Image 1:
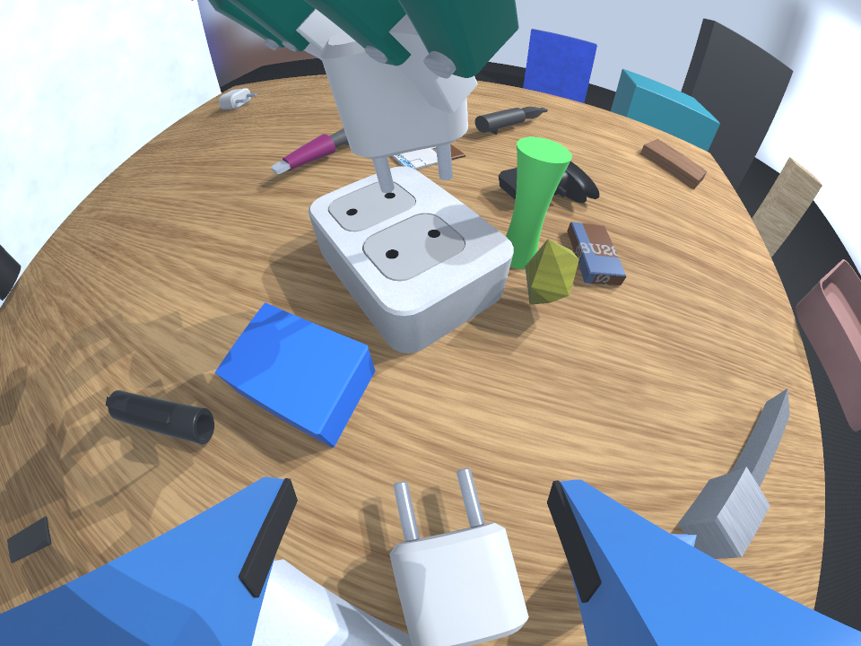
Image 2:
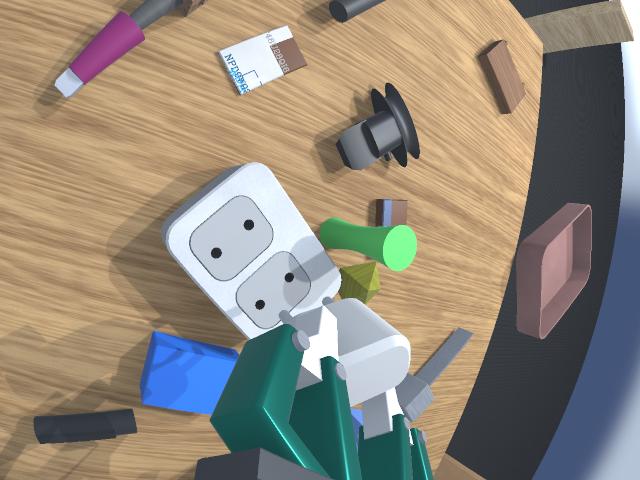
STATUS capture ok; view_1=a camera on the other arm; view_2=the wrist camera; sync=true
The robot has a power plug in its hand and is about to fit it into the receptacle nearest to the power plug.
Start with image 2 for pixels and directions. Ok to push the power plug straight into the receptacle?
Not yet. Swing the power plug's rear end 6° right and 7° up in the image, pivoting on its tip. Turn it 25° counterclockwise, as seen from its rear end. Shift the power plug 2.0 mm left. Then push it straight in.

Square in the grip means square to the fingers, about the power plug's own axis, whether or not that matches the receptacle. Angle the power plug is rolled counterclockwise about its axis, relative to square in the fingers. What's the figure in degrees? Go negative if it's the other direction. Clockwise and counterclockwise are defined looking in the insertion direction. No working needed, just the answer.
-32
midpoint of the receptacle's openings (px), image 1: (413, 243)
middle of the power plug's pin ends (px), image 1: (417, 183)
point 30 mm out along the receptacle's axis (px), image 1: (410, 174)
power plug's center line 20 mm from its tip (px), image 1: (407, 130)
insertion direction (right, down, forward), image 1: [0.00, 0.55, 0.83]
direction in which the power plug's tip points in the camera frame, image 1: [0.10, 0.45, 0.89]
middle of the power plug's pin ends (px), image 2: (305, 307)
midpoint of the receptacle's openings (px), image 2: (274, 291)
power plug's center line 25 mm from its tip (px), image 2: (331, 337)
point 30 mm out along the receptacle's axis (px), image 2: (304, 310)
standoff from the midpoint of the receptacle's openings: 26.8 mm
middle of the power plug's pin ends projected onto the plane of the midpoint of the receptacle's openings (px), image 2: (278, 290)
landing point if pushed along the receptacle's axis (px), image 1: (419, 243)

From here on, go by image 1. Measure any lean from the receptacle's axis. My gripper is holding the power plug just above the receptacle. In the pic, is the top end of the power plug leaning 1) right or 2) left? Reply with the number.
2

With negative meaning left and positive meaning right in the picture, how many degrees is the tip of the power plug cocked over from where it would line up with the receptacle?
6°
